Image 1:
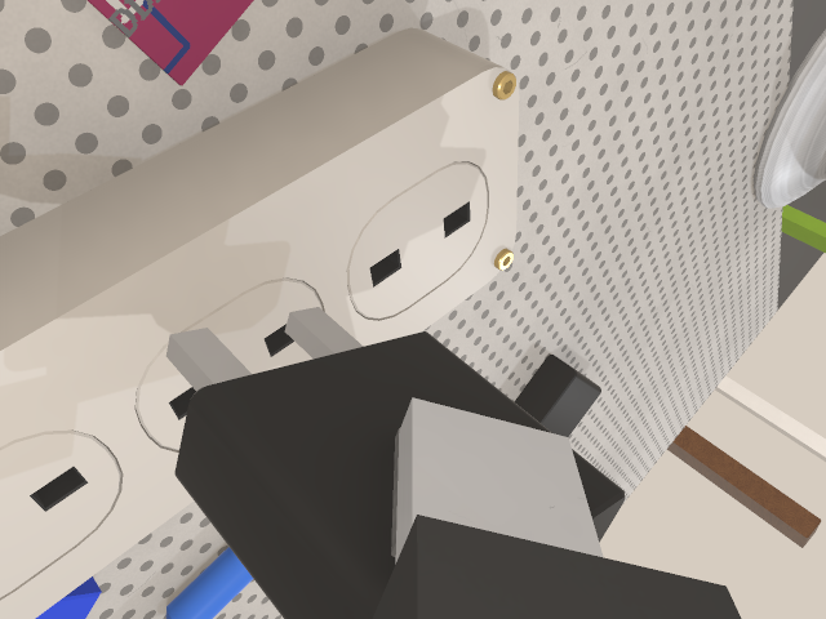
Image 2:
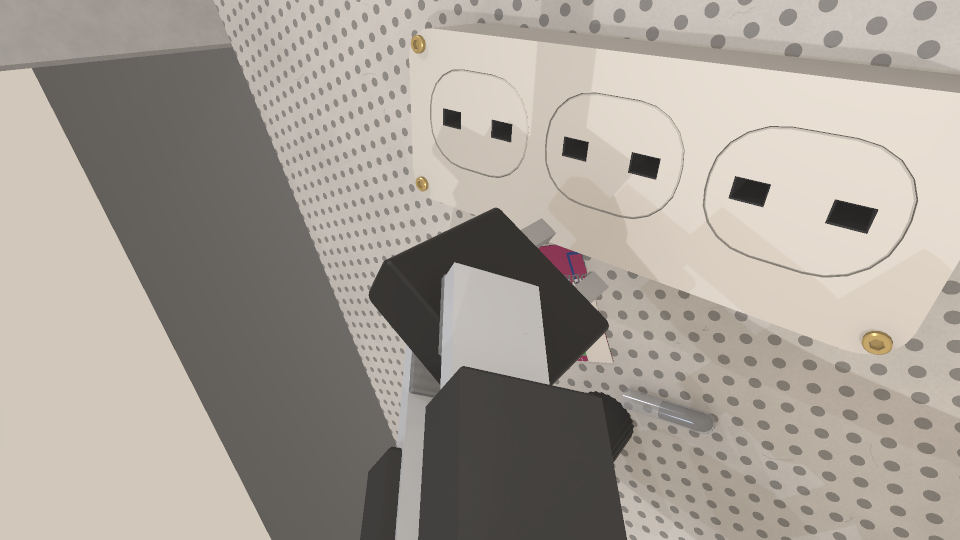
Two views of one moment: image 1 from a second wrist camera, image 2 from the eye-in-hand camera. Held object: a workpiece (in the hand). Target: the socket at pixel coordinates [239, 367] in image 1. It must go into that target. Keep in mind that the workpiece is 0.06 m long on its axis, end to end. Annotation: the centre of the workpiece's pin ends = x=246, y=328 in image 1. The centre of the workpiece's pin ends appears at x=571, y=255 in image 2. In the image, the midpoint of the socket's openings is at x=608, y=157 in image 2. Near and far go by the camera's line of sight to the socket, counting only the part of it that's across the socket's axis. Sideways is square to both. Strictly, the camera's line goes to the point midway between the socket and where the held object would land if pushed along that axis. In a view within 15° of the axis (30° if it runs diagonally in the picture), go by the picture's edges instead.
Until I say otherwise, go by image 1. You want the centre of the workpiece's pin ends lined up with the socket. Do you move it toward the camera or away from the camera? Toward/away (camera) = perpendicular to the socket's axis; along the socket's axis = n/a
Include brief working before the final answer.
Image 1: tip at x=246, y=328, socket at x=239, y=367
Image 2: tip at x=571, y=255, socket at x=608, y=157
Let g be the gap along the axis, d the offset away from image 1's camera, and s the offset to the right in image 1
s ≈ 5.7 mm
In image 1 it looks -4.0 mm out along the axis: 0.77 g + 0.64 d - 0.02 s = -4.0
In image 2 it looks 20.7 mm across the axis (down is positive): -0.91 d - 0.42 s = 20.7
Solving: g = 16.0 mm, d = -25.4 mm
=> away
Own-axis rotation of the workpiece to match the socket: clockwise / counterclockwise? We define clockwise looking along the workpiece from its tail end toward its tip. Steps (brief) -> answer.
Across its tip, its midline runs from x=244, y=338 to x=248, y=317
Matched to the socket, that would run from x=249, y=335 to x=243, y=320
So it's rolled about 29° clockwise
=> counterclockwise
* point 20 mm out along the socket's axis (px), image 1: x=296, y=426
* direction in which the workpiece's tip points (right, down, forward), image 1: [-0.66, -0.53, 0.53]
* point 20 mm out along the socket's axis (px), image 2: x=574, y=175
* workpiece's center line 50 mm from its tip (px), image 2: x=464, y=331
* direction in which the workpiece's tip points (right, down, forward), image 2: [0.64, -0.37, 0.68]
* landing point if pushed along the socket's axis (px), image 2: x=597, y=236
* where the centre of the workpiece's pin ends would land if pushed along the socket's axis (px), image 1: x=197, y=279
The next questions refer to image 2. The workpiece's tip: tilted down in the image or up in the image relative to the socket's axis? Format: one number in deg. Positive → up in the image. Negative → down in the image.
-1
